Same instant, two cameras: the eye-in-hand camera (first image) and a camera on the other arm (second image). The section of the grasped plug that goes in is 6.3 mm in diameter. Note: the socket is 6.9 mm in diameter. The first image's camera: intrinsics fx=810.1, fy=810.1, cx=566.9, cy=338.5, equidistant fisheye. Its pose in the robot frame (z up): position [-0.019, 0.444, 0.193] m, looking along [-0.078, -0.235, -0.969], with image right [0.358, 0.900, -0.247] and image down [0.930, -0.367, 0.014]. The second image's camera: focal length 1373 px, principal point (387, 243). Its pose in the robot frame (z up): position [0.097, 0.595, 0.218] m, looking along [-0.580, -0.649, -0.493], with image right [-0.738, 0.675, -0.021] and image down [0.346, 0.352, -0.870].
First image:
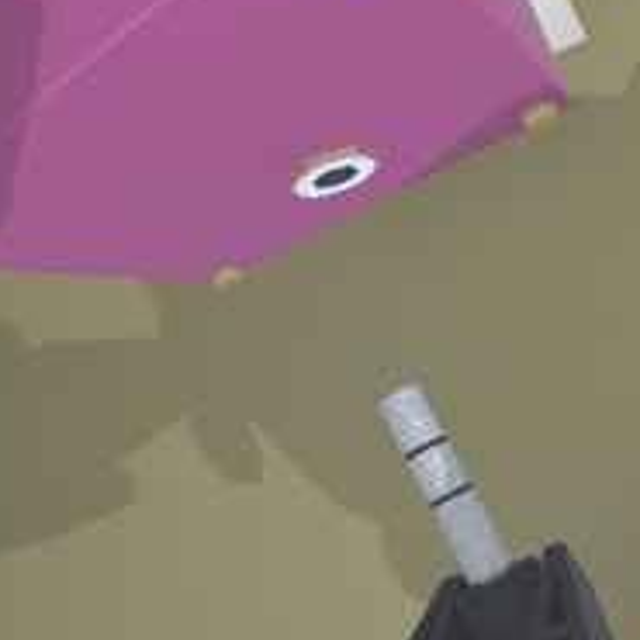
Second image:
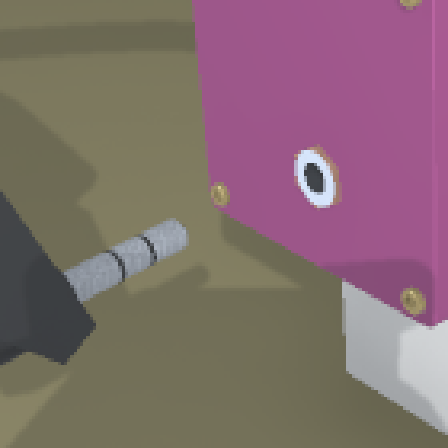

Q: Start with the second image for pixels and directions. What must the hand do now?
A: Swing the grasped plug's rear end 4° toward the top of the picture and 7° away from the viewer, pivoting on its tip. Shift the grasped plug 2.6 mm toward the viewer. Then guide it straight in.
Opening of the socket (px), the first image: (335, 177)
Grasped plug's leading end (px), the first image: (395, 389)
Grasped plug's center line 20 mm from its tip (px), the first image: (460, 514)
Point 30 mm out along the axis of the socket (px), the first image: (400, 368)
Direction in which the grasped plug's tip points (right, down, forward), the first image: [-0.48, -0.87, 0.11]
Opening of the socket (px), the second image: (314, 178)
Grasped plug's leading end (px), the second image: (179, 232)
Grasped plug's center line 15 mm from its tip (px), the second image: (120, 262)
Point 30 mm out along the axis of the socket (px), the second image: (196, 227)
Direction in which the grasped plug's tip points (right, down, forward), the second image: [0.64, -0.39, 0.67]
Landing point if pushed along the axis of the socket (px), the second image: (307, 179)
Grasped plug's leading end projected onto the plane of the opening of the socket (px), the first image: (325, 185)

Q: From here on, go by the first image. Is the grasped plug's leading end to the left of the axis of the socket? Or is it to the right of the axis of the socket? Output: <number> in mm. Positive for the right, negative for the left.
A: -1.7

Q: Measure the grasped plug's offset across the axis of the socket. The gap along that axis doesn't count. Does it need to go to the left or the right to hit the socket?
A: right
